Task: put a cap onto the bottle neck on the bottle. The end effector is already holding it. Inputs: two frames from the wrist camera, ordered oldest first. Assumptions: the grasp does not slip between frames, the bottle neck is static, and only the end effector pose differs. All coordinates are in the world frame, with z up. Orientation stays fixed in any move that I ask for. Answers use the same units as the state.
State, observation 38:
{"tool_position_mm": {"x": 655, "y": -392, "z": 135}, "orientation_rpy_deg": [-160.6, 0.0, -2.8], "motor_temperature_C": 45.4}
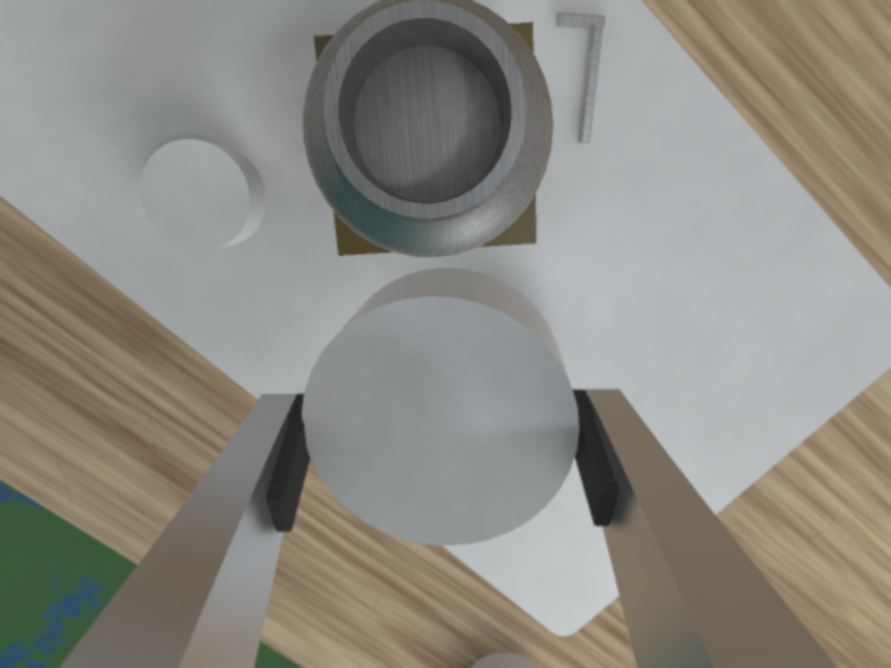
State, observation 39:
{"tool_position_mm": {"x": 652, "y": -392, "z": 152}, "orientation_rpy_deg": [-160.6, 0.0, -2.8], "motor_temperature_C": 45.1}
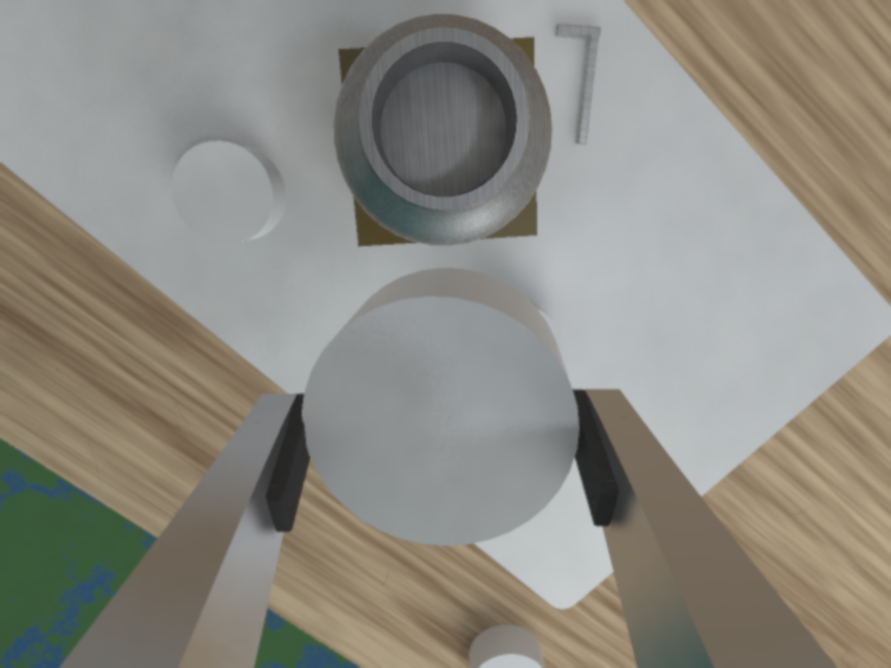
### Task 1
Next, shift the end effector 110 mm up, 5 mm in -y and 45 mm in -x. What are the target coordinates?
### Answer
{"x": 607, "y": -397, "z": 262}

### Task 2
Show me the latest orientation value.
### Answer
[-160.6, 0.0, -2.8]
